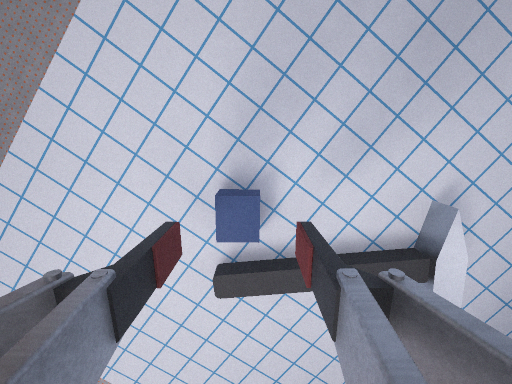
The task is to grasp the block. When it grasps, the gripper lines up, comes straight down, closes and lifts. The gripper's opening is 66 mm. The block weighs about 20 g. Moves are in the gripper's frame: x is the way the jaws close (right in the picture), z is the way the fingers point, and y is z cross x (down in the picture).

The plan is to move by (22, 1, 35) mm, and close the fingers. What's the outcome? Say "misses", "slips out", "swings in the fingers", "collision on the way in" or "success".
collision on the way in

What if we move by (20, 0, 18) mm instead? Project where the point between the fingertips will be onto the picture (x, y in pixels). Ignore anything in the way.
(270, 226)

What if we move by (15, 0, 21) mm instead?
(263, 224)

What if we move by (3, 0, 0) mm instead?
(243, 238)

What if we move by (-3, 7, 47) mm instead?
(239, 220)
